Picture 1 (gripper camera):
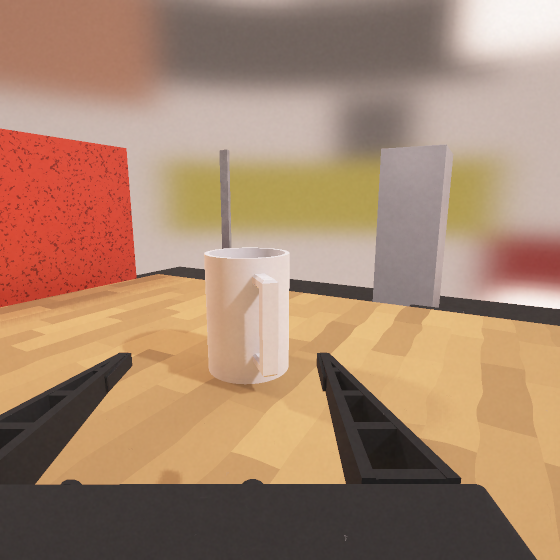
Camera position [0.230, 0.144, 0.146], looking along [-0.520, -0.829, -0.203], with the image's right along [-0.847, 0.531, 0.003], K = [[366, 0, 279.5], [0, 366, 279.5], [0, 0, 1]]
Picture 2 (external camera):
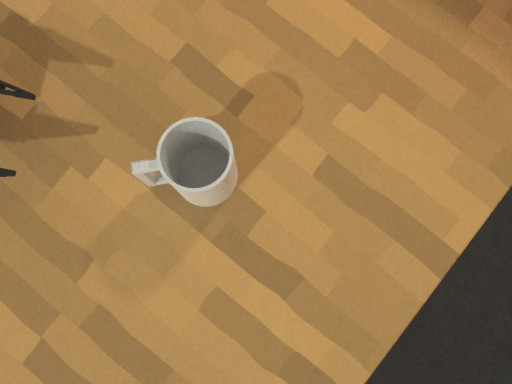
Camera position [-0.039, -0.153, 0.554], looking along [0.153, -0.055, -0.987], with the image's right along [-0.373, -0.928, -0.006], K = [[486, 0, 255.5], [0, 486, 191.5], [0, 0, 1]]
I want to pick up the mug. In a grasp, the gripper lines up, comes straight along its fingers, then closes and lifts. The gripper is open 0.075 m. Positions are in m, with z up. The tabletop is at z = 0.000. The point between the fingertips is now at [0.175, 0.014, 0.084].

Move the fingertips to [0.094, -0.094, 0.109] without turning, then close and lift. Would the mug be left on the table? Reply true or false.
true

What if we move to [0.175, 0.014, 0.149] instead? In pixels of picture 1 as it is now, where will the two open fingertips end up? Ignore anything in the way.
[118, 193] and [320, 193]

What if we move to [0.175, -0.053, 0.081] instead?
[109, 322] and [243, 322]

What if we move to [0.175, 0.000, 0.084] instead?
[126, 347] and [297, 347]

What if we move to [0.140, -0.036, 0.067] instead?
[180, 342] and [310, 342]
